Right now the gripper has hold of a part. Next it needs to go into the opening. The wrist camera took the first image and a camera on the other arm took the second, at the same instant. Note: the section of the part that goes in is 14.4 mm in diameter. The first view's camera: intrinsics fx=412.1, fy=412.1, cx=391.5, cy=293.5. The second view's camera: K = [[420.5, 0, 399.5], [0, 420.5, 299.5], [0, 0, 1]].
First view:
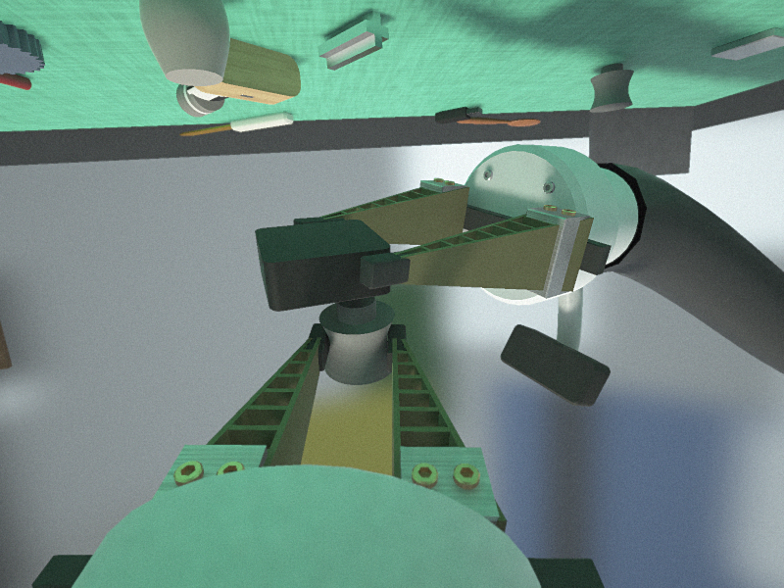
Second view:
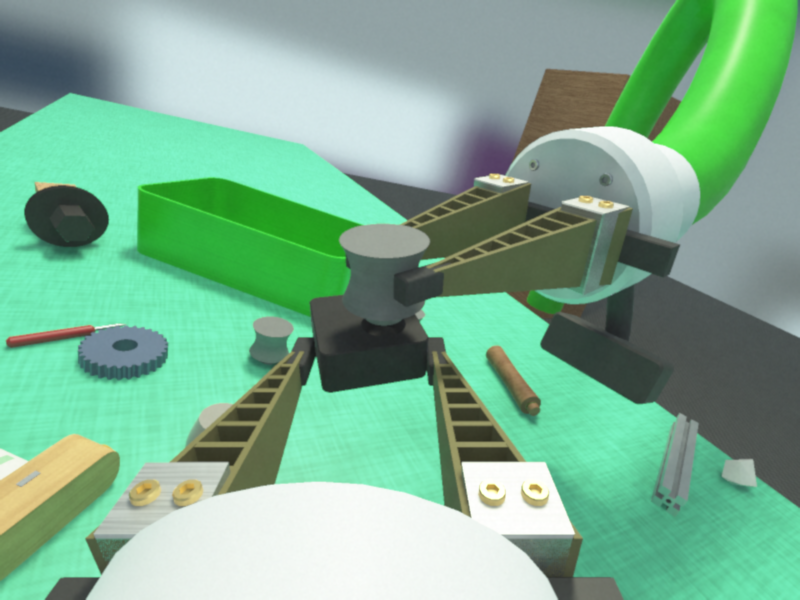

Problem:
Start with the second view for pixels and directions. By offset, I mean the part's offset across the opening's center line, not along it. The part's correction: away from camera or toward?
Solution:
Away from the camera.
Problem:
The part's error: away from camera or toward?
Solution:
Toward the camera.
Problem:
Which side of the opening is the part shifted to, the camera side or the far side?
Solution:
The camera side, 5.4 mm.
